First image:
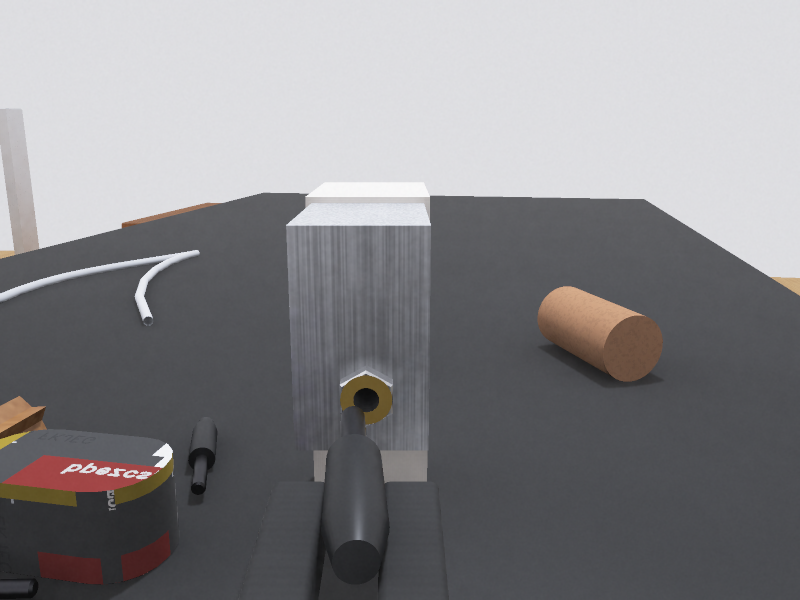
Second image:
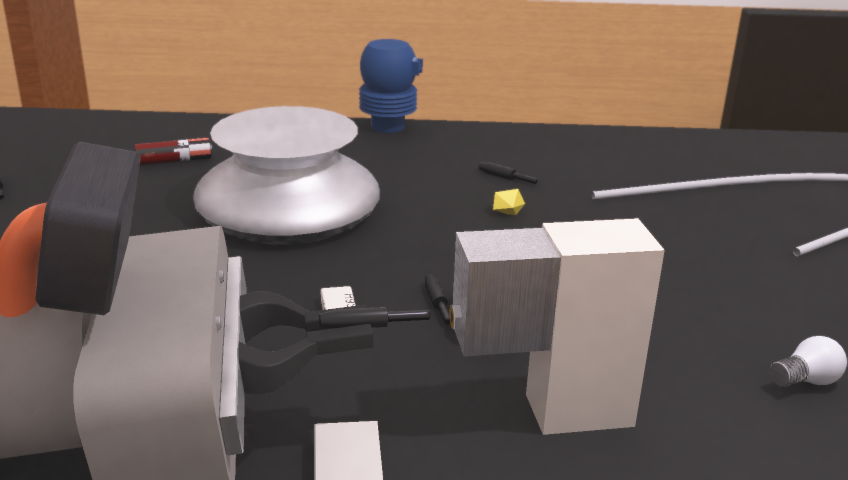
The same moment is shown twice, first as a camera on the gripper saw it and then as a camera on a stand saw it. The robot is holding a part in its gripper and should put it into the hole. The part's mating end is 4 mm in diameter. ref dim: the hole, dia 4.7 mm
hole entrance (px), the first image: [366, 400]
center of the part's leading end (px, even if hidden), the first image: [352, 416]
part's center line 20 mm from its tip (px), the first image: [354, 466]
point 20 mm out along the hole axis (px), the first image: [360, 450]
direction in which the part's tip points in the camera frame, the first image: [-0.07, -0.17, 0.98]
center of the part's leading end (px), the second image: [429, 314]
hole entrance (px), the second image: [451, 317]
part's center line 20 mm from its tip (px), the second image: [380, 317]
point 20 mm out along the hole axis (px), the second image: [402, 320]
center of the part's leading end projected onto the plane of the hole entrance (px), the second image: [451, 313]
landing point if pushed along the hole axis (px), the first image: [356, 396]

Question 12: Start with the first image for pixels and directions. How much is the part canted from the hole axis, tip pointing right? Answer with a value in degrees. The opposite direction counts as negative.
-4

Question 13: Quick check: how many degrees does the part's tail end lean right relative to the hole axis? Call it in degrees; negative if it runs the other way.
4

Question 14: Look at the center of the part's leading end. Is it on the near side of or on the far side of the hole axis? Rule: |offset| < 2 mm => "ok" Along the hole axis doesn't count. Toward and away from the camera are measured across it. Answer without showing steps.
ok

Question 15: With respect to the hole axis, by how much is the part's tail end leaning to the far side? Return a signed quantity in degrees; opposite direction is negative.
-4
